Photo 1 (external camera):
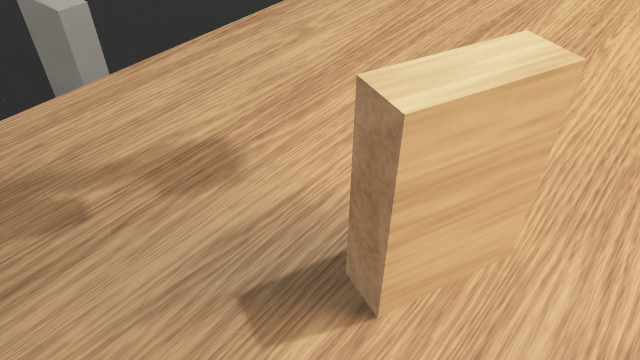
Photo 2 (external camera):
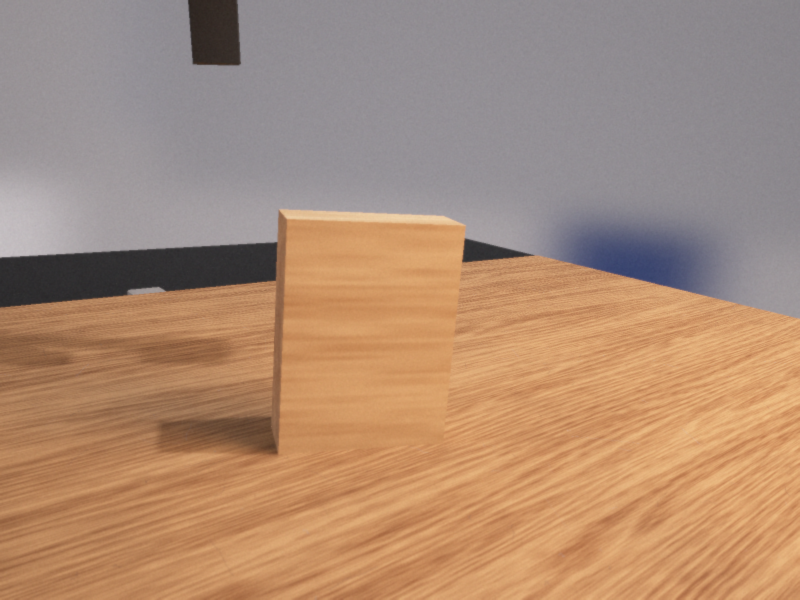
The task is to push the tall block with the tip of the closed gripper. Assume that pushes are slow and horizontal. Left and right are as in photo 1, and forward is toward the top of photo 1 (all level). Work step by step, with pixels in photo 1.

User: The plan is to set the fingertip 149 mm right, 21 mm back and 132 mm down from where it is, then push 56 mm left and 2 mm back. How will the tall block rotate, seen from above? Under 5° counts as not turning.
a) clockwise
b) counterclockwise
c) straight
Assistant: Center of mass: (448, 181)
Path: (583, 212) to (453, 215)
Looking along the push, its line passes 16 mm right of the center of mass.
Pushing on the right turns it counterclockwise.
Answer: b
